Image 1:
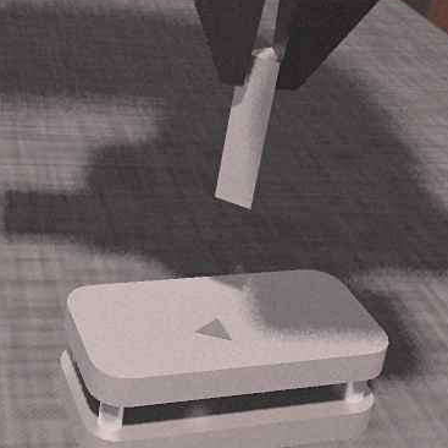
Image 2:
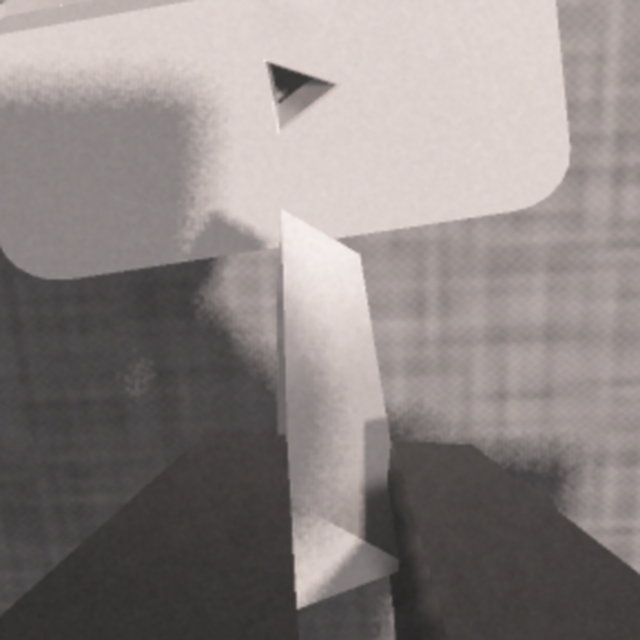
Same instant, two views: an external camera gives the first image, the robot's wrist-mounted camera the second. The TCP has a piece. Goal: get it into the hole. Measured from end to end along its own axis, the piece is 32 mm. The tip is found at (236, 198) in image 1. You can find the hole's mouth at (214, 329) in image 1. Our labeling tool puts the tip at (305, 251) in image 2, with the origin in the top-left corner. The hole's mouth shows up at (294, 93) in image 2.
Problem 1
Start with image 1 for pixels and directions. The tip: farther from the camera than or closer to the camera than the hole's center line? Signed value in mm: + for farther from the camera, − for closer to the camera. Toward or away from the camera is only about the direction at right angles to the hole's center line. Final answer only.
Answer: 0.6
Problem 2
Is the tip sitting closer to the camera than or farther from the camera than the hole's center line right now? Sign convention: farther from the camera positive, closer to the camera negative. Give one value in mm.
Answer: 0.6
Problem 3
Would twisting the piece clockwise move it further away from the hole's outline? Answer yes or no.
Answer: Yes
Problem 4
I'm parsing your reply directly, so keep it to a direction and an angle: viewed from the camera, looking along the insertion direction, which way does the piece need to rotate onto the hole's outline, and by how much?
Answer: counterclockwise 13°
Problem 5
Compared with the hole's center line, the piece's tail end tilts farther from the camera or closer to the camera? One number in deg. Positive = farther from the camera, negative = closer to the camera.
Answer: -2
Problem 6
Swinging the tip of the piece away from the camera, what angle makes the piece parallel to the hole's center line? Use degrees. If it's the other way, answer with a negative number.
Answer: -2
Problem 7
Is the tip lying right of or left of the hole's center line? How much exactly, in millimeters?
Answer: 0.3 mm left
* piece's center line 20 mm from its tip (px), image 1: (253, 109)
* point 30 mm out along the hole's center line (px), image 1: (236, 205)
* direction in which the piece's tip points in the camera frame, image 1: [-0.11, 0.91, 0.40]
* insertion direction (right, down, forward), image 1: [-0.10, 0.92, 0.37]
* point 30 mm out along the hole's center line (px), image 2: (304, 237)
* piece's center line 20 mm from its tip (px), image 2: (316, 413)
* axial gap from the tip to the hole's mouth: 31.2 mm
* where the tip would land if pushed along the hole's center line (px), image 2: (294, 98)
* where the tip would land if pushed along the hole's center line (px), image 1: (213, 327)
